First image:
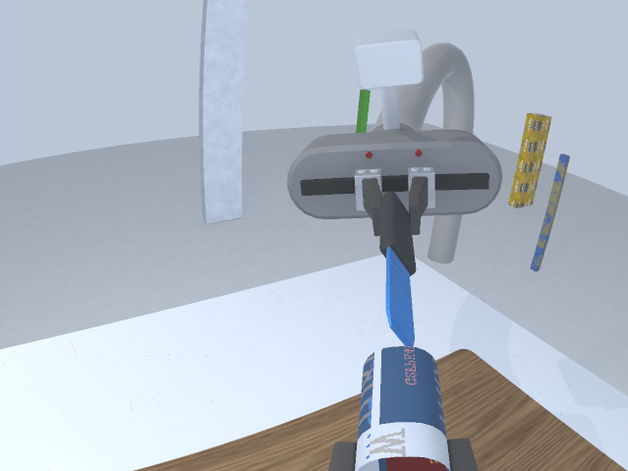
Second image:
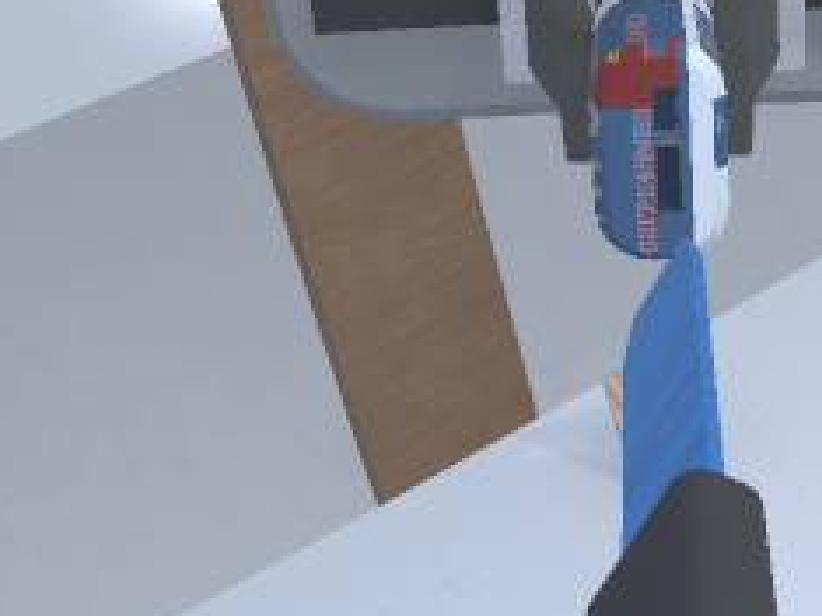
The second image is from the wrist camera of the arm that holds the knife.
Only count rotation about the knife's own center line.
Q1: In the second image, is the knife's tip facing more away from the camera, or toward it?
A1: away

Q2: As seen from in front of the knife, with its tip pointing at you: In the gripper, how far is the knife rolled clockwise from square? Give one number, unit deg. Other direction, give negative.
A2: -31

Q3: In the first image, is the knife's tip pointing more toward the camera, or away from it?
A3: toward

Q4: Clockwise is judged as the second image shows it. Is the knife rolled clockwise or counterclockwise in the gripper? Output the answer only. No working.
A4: clockwise

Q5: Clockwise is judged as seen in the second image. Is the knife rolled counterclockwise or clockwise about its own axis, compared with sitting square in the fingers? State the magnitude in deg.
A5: clockwise, 31 deg
